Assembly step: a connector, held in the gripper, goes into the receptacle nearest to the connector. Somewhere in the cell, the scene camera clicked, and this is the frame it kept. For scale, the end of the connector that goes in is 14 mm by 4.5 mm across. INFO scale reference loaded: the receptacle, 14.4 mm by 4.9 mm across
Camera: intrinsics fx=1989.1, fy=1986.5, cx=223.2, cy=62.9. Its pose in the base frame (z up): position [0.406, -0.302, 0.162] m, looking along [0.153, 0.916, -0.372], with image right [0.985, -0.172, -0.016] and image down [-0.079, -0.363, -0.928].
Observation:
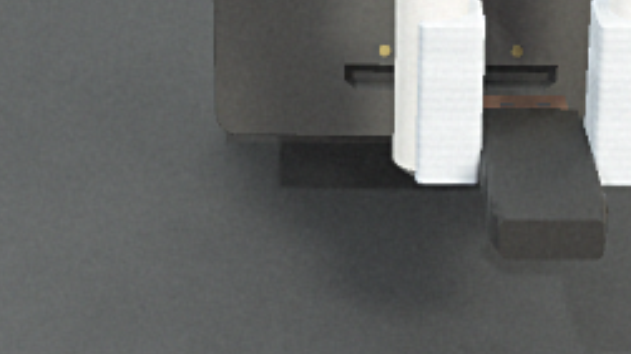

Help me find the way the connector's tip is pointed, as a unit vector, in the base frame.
[0.23, 0.97, -0.01]

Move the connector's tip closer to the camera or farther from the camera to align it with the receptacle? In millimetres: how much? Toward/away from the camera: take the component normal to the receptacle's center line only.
0 mm

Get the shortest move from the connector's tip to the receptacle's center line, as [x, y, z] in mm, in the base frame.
[-0.1, 0.0, 0.0]
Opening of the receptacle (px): x=516, y=78
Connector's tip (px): x=522, y=107
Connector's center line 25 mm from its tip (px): x=536, y=167
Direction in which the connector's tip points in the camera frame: [0.06, -0.37, 0.93]
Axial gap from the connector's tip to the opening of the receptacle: 13 mm
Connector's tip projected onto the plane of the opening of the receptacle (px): x=516, y=78
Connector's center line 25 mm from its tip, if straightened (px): x=535, y=168
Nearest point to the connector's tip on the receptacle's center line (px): x=522, y=107
